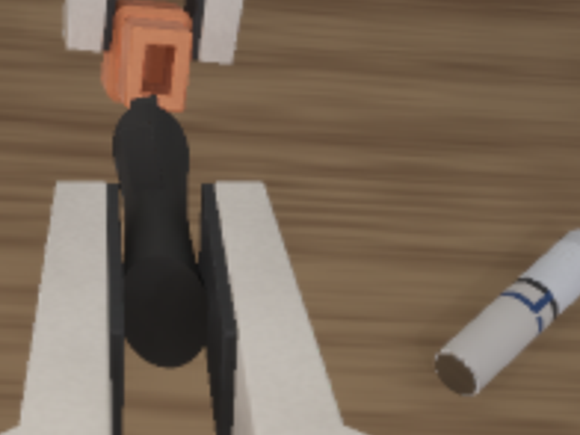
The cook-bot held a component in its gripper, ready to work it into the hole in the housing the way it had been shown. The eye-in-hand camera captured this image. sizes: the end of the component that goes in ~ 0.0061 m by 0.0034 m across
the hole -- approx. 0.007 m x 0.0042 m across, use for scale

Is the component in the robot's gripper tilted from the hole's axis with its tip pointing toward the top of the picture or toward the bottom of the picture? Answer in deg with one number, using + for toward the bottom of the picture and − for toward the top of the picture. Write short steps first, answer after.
Tip at [148, 118]
50 mm back along its center line: [163, 309]
If it were straight, that would be at [202, 214]
The difference has a component of 97.5 px toward the bottom of the picture
At about 9.93 px/mm, that's 97.5 / 9.93 = 9.8 mm
Its rear end leans asin(9.8 / 50) = 11° that way, so its tip points toward the top of the picture
Final answer: -11

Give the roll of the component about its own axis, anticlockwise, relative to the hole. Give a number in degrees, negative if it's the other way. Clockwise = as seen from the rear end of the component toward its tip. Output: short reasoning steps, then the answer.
Across its tip, its midline runs from [135, 120] to [161, 115]
Matched to the hole, that would run from [134, 116] to [161, 119]
So it's rolled about 19° anticlockwise
Final answer: 19

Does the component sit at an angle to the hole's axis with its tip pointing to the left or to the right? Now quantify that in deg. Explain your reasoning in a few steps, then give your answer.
Tip at [148, 118]
50 mm back along its center line: [163, 309]
If it were straight, that would be at [202, 214]
The difference has a component of 36.3 px to the left
At about 10.24 px/mm, that's 36.3 / 10.24 = 3.5 mm
Its rear end leans asin(3.5 / 50) = 4° that way, so its tip points to the right
Final answer: 4 deg right

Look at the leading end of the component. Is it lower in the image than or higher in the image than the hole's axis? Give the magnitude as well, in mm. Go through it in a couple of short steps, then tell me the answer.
Tip at [148, 118], hole at [158, 70]
Gap along the axis ≈ 28.0 mm
Pushed straight in, it lands at [127, 81]
Its miss has a component of 11.0 px toward the bottom of the picture
Scale that way ≈ 7.02 px/mm
Offset = 11.0 / 7.02 = 1.6 mm
Final answer: 1.6 mm lower
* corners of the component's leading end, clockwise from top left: [130, 98], [156, 92], [166, 137], [140, 142]
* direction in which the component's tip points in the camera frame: [-0.02, -0.47, 0.88]
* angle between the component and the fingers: 0 deg
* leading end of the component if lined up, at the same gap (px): [183, 105]
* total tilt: 12 deg
